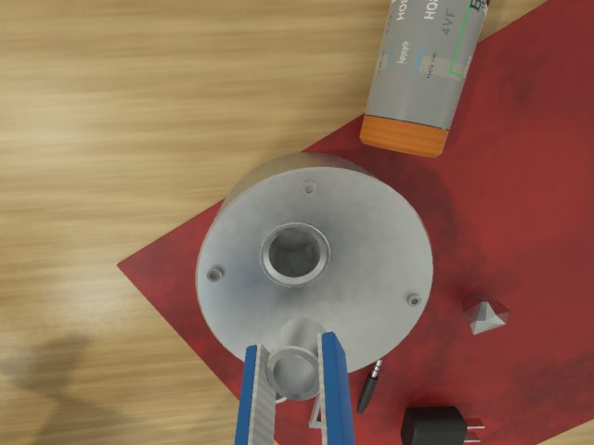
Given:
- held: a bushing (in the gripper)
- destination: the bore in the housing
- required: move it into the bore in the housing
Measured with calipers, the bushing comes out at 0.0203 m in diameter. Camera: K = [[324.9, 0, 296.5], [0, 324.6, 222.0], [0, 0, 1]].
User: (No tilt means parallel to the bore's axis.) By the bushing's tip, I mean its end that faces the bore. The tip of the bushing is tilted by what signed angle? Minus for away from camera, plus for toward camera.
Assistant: -9°
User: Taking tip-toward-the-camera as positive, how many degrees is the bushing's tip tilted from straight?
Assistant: -9 degrees
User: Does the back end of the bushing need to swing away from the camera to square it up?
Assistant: Yes
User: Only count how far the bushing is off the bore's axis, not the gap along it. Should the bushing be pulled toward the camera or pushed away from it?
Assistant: pulled
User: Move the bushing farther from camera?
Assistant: No
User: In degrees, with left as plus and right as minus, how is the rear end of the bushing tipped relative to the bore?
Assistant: +13°
